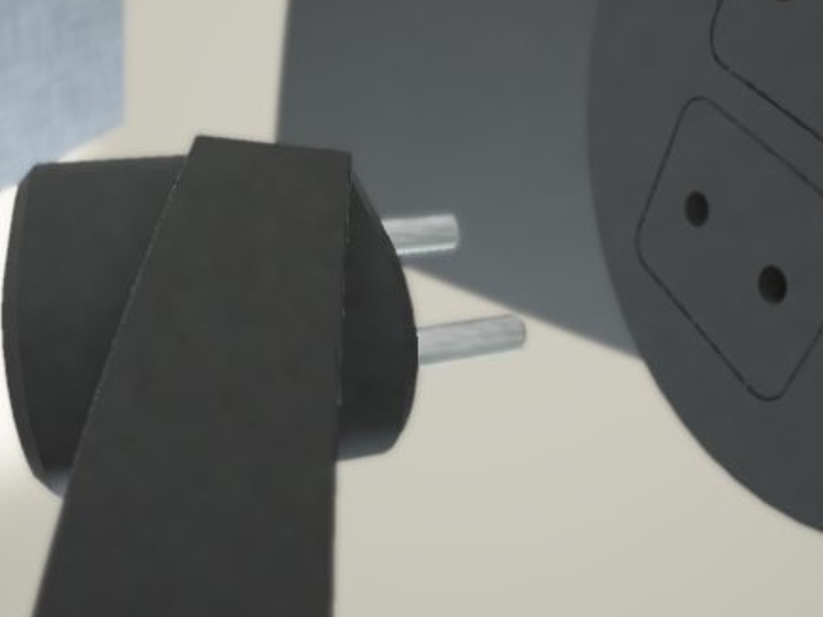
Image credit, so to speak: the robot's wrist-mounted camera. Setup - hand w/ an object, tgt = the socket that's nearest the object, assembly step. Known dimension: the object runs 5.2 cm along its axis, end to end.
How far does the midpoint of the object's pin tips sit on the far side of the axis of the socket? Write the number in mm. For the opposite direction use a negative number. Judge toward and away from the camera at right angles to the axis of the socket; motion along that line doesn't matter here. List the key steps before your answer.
Tip at (484, 277), socket at (733, 245)
Gap along the axis ≈ 41.9 mm
Pushed straight in, it lands at (733, 244)
Its miss has a component of 0.6 px toward the camera
Scale that way ≈ 4.66 px/mm
Offset = 0.6 / 4.66 = 0.1 mm
So: -0.1

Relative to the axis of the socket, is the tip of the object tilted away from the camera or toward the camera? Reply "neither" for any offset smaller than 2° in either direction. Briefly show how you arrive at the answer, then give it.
If it were straight, the object would be seen about 64° from end-on
It's seen about 64° from end-on
Its back end leans 64 - 64 = 0°
So: neither

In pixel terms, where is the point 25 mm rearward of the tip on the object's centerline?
(277, 301)

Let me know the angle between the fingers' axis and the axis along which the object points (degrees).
72

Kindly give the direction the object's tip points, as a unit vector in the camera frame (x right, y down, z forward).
[0.91, -0.06, 0.41]

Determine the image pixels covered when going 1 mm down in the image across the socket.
6.7

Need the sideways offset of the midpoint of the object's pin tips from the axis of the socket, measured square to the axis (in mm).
0.2
